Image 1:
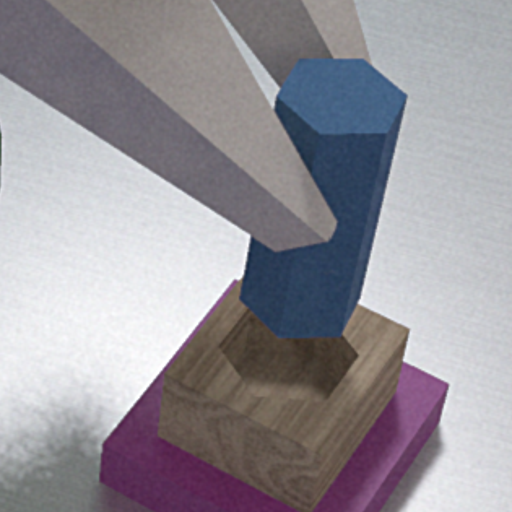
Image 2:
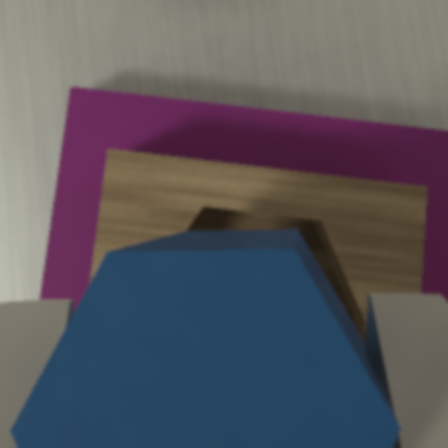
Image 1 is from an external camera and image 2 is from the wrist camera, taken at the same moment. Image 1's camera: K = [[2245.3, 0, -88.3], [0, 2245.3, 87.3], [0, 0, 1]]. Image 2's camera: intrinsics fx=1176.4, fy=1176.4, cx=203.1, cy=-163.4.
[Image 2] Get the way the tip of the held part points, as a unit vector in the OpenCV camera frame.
[0.08, 0.29, 0.95]
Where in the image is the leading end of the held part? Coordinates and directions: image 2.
[243, 336]
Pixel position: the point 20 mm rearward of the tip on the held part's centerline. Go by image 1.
[321, 193]
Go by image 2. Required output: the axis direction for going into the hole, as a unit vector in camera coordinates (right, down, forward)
[0.01, 0.29, 0.96]
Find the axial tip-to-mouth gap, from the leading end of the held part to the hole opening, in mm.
10
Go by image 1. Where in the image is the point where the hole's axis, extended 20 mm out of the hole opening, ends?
[304, 256]
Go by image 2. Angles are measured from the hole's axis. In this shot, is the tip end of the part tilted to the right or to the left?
It's tilted to the right.
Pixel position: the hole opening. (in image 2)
[251, 322]
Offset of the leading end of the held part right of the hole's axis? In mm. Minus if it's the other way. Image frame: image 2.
-1
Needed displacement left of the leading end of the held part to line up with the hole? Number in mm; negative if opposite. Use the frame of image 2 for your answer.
-1
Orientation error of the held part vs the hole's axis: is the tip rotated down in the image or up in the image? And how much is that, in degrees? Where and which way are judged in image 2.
0 degrees
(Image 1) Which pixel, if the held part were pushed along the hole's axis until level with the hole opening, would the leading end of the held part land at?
[291, 347]
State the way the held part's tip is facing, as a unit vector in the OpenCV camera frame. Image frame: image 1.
[-0.03, 0.76, 0.65]
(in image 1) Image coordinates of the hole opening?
[288, 350]
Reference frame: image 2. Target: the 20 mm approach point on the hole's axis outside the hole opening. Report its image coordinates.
[259, 355]
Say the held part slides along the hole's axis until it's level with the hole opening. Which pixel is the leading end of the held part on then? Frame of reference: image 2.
[240, 321]
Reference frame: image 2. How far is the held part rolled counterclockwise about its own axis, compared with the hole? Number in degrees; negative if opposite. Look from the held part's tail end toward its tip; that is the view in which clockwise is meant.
+8
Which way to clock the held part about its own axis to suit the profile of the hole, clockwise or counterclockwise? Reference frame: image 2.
clockwise
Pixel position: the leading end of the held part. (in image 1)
[299, 298]
